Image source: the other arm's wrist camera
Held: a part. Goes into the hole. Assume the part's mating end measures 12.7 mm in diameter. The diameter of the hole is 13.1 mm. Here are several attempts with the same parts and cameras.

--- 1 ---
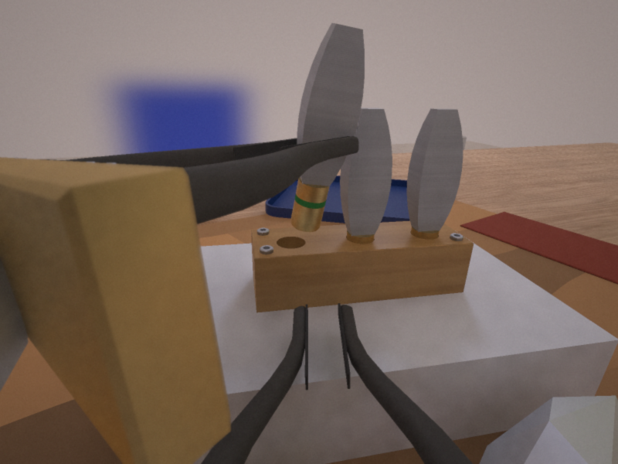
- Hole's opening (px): x=291, y=242
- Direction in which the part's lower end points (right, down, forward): [-0.18, 0.85, 0.50]

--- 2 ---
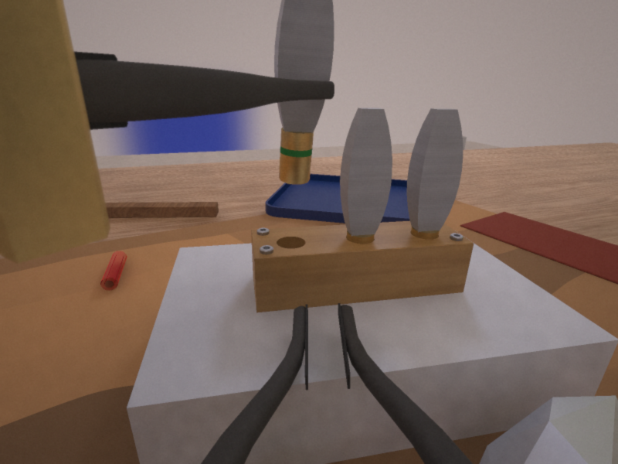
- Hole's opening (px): x=291, y=242
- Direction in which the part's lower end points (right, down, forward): [-0.08, 0.89, 0.45]

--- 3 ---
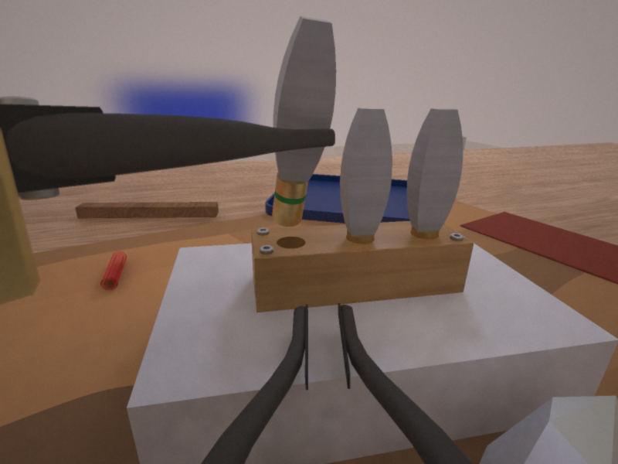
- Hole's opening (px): x=291, y=242
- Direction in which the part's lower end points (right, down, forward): [-0.15, 0.80, 0.57]

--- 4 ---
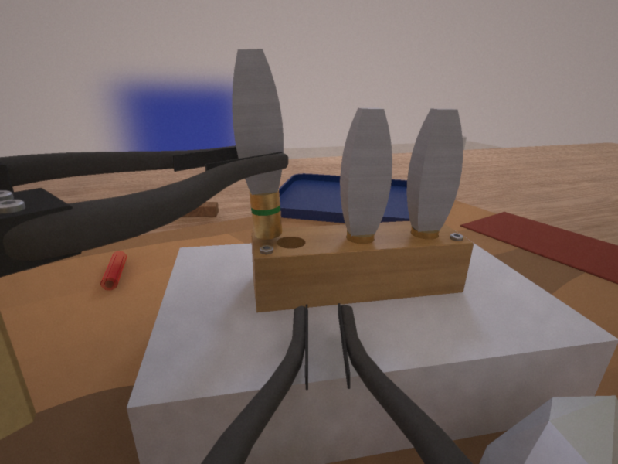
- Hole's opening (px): x=291, y=242
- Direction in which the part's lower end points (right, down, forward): [0.05, 0.92, 0.39]

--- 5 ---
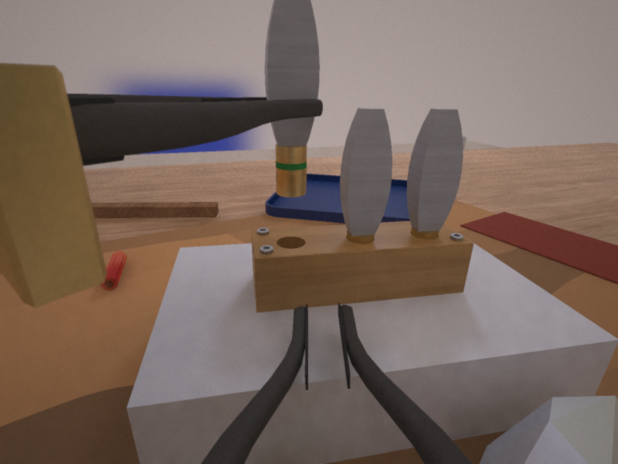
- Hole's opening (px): x=291, y=242
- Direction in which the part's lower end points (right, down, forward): [-0.02, 0.93, 0.37]

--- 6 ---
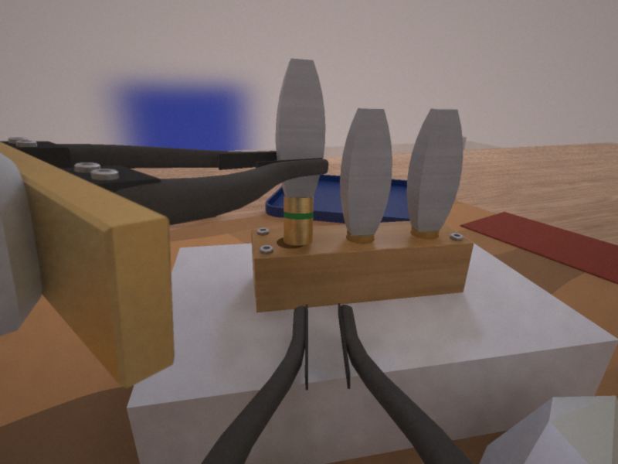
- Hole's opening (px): x=291, y=242
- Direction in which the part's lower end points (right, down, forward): [-0.02, 0.98, 0.18]

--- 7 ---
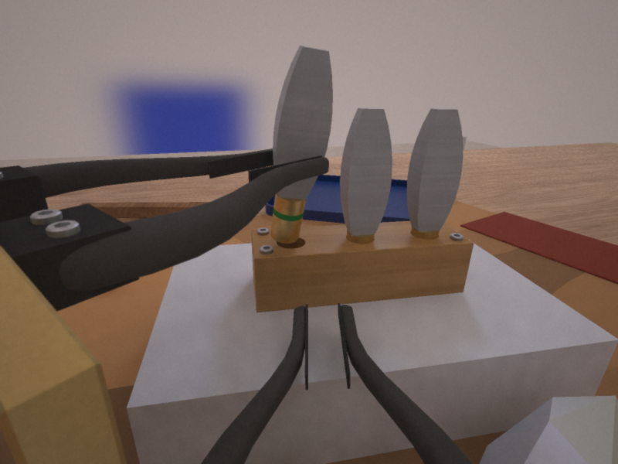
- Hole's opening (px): x=291, y=242
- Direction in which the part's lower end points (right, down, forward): [-0.16, 0.86, 0.49]

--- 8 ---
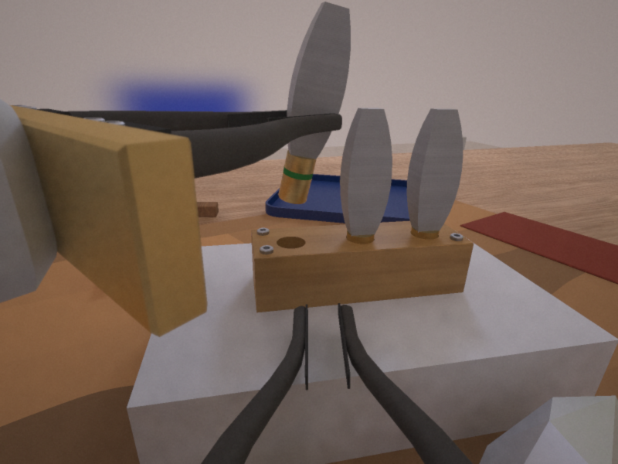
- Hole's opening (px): x=291, y=242
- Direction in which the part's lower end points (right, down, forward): [-0.22, 0.87, 0.43]
